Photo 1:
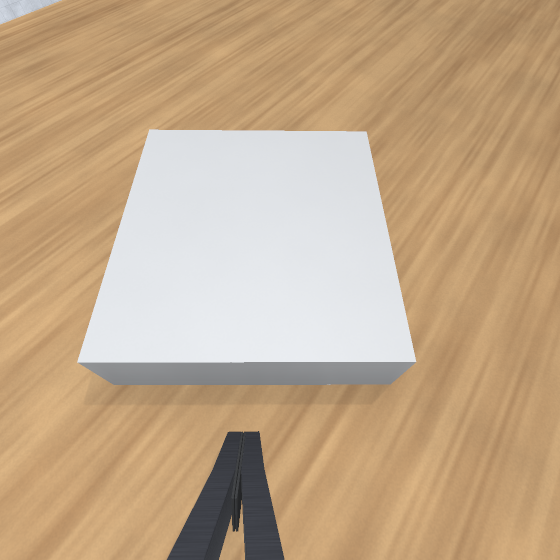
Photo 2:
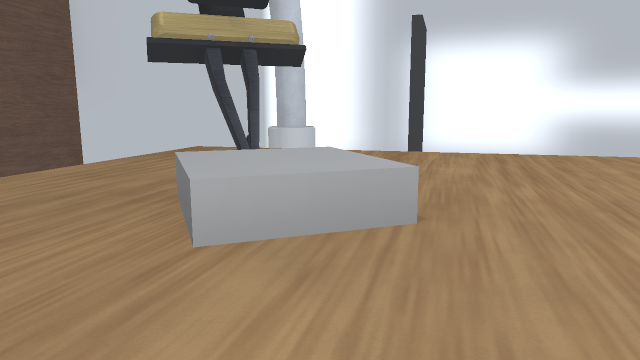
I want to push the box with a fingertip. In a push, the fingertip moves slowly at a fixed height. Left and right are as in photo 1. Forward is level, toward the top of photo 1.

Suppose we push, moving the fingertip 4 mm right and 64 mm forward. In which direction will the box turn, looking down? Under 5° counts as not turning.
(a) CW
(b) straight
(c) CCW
b

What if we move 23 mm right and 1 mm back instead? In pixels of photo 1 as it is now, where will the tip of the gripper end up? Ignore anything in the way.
[315, 449]
